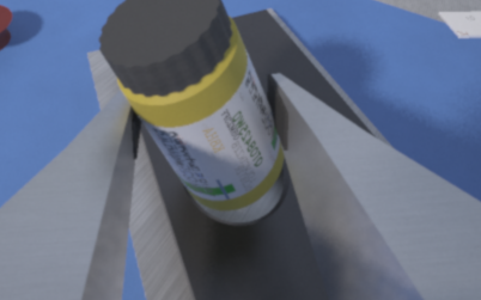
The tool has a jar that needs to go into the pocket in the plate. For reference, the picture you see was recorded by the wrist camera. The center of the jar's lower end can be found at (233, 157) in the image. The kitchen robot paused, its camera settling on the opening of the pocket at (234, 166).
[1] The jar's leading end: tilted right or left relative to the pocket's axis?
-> right
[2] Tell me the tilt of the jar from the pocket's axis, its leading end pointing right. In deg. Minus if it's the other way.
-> 21.3
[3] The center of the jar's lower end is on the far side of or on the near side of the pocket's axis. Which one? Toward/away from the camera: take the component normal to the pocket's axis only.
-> near side
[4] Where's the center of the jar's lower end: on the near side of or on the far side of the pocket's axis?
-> near side
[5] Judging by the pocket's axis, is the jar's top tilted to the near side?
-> yes
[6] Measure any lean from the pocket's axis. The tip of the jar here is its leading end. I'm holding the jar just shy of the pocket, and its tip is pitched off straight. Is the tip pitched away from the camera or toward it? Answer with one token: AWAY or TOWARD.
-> AWAY
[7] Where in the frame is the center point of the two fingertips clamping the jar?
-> (205, 93)
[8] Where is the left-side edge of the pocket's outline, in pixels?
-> (186, 157)
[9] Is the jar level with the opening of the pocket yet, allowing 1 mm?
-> no
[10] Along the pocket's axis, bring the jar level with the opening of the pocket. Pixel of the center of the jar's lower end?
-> (229, 186)
